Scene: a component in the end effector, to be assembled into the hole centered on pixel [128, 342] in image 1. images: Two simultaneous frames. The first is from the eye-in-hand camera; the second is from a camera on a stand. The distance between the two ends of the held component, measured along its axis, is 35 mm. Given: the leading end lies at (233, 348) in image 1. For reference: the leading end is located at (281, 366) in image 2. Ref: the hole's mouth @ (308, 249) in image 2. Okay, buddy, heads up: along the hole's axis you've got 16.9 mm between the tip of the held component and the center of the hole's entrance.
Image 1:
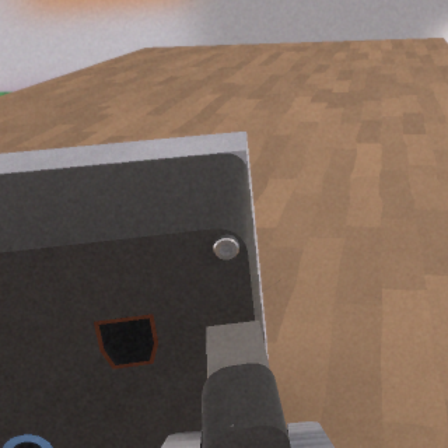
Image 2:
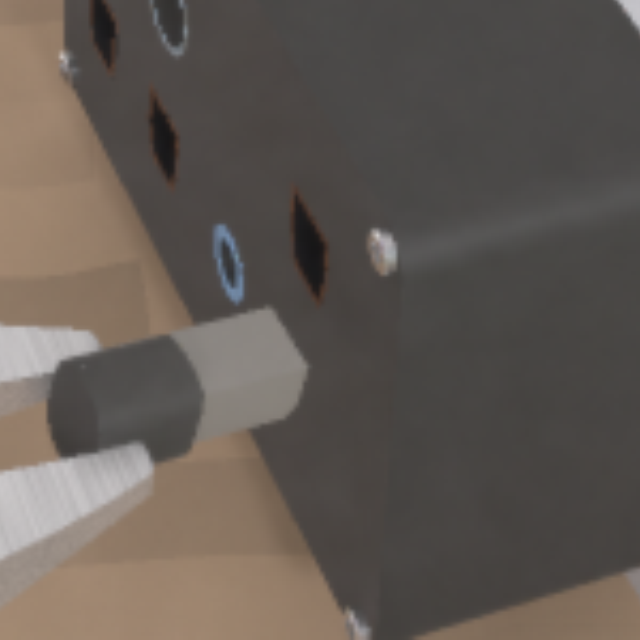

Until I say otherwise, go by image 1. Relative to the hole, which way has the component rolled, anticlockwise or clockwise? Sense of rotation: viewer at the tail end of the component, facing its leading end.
Clockwise
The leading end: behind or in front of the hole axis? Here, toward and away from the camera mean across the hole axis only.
In front
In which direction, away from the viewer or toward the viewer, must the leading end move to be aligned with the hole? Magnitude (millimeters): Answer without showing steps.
Away, 16.6 mm
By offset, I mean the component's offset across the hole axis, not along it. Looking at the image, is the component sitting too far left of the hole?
No
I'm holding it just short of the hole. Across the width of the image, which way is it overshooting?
To the right.
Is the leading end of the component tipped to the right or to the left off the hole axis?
Left
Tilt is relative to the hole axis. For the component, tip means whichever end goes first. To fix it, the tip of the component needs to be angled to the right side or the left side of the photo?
It needs to be angled to the right side.
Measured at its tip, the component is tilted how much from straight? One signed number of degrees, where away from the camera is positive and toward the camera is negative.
+10°
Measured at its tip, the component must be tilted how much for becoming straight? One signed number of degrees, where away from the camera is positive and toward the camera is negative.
-10°
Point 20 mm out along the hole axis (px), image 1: (108, 405)
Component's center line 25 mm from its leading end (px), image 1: (242, 428)
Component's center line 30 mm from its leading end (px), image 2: (103, 413)
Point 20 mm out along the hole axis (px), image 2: (191, 280)
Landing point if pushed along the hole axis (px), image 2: (383, 338)
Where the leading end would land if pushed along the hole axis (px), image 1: (234, 302)
